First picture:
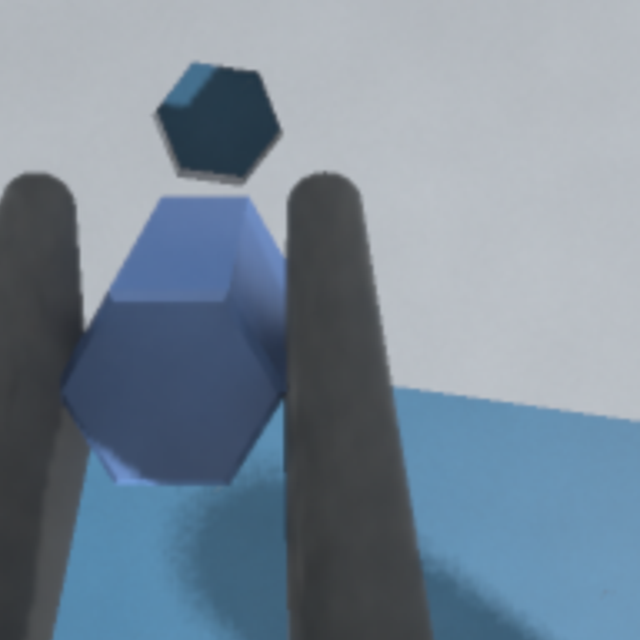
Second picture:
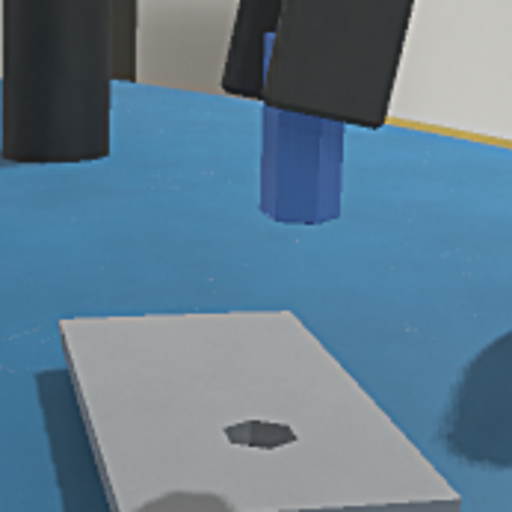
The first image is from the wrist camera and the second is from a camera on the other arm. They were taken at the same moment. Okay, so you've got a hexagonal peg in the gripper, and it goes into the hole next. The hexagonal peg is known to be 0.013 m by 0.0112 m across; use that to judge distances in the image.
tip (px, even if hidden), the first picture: (206, 269)
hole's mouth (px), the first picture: (217, 125)
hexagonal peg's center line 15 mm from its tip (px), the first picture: (190, 321)
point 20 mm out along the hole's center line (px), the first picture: (211, 160)
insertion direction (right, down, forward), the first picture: [0.02, -0.32, 0.95]
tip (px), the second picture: (299, 215)
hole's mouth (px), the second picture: (260, 434)
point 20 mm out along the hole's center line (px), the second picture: (265, 320)
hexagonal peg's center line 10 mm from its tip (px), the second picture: (301, 155)
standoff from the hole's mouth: 37.4 mm
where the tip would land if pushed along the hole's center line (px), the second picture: (287, 430)
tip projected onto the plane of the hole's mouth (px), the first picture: (218, 176)
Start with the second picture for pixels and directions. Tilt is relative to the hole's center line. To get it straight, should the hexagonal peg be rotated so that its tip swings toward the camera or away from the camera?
Toward the camera
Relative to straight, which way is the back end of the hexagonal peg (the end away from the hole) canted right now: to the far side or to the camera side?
Camera side
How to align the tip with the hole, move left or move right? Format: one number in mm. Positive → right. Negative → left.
-4.7
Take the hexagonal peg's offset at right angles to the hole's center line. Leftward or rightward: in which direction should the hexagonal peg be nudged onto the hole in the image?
Leftward
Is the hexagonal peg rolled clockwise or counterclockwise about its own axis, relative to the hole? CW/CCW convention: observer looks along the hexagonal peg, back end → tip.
counterclockwise
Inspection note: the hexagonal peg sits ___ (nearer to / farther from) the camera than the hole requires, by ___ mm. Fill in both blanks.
Farther from, 2.2 mm
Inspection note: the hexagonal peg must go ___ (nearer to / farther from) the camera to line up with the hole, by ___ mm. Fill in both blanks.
Nearer to, 2.2 mm
